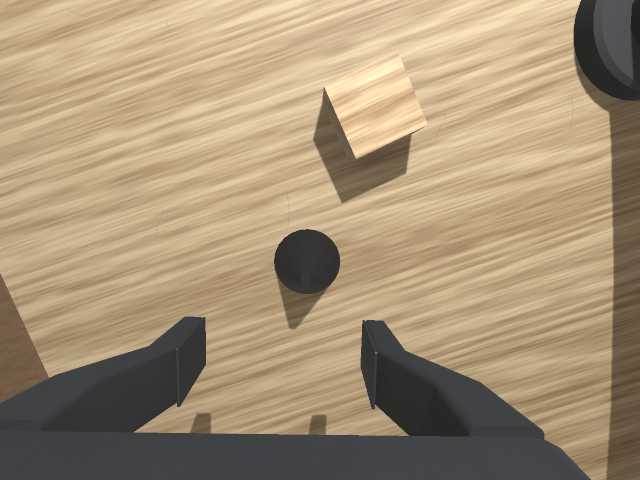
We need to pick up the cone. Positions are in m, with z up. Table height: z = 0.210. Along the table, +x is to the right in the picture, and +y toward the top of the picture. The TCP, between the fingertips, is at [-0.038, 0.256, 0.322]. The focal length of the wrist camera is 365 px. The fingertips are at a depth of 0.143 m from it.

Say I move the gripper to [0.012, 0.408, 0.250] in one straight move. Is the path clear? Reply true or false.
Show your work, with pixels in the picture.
Path of the gripper's tip: [284, 342] to [384, 16]
Height above the table: 0.112 m to 0.040 m
Nothing is in the way.
Answer: true

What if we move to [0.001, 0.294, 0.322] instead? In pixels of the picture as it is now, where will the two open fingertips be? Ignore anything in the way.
[304, 243] and [463, 247]

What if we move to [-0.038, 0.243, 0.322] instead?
[207, 371] and [360, 373]

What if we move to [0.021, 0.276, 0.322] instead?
[356, 289] and [511, 293]

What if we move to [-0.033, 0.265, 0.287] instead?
[235, 293] and [361, 295]

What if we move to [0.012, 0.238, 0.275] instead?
[328, 336] and [442, 338]

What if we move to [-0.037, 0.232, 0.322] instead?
[210, 397] and [362, 399]

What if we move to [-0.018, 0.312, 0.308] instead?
[259, 197] and [406, 201]

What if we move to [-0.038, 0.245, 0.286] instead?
[228, 332] and [351, 335]
